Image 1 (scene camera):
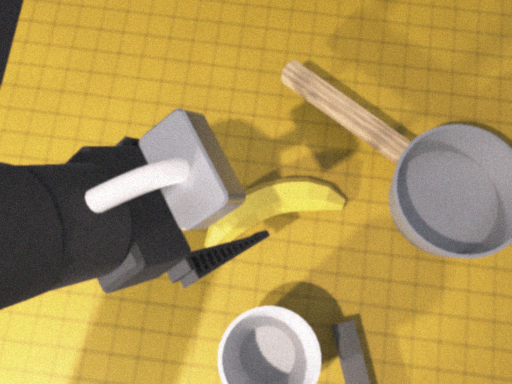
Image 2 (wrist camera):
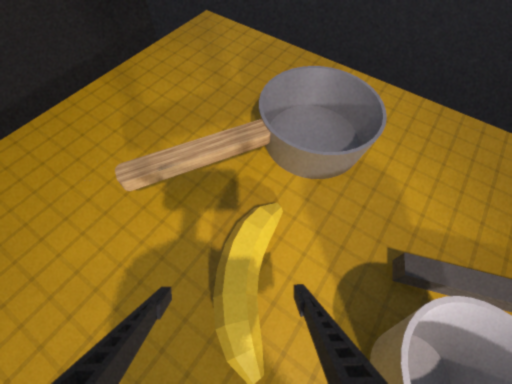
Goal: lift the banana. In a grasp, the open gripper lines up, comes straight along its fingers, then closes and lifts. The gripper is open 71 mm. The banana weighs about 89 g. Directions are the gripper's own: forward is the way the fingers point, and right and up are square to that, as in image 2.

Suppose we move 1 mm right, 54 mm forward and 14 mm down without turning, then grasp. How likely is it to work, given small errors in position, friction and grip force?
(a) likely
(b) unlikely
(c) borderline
c
